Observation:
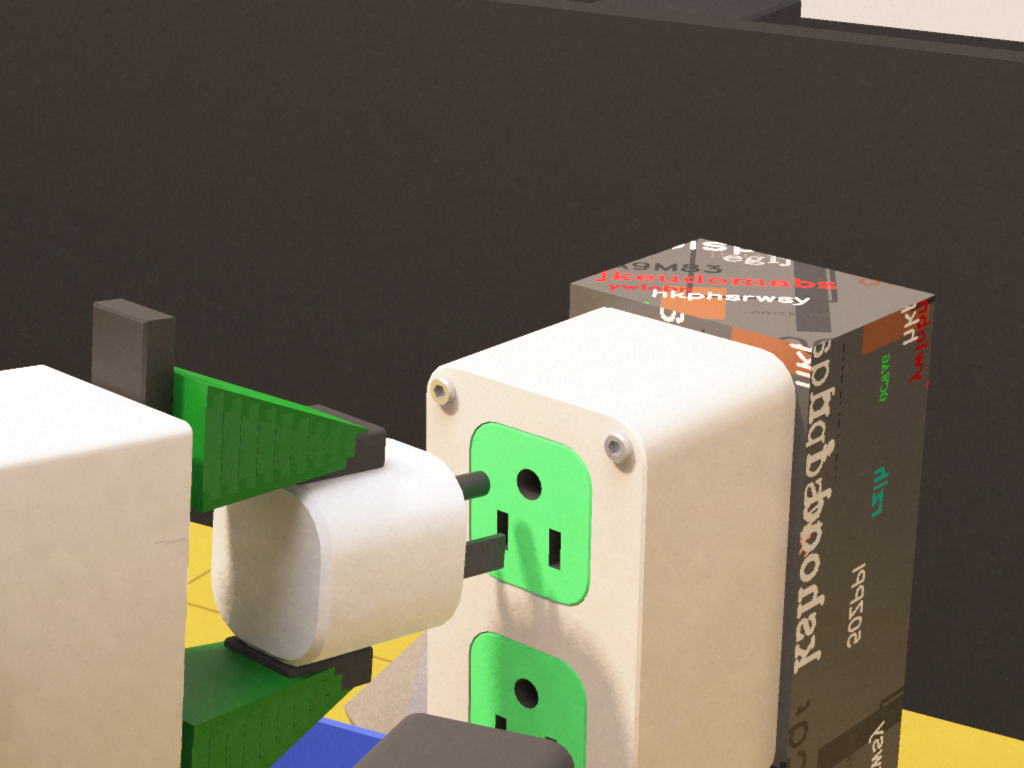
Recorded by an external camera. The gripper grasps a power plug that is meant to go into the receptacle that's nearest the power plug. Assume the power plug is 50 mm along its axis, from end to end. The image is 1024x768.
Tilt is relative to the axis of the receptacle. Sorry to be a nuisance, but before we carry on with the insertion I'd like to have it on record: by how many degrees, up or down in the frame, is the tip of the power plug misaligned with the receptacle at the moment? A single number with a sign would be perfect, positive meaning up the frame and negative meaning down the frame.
-7.4°
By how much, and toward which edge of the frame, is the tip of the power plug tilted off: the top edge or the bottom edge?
7.4° toward the bottom edge
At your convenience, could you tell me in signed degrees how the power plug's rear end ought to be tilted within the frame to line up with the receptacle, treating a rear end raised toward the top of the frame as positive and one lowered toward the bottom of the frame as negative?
-7.4°
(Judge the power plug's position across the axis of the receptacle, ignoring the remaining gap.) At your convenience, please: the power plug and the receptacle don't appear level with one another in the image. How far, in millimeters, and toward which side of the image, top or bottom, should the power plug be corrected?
Toward the bottom, 3.6 mm
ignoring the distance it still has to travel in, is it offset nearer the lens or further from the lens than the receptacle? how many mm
further from the lens, 3.5 mm
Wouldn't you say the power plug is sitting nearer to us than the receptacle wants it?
No
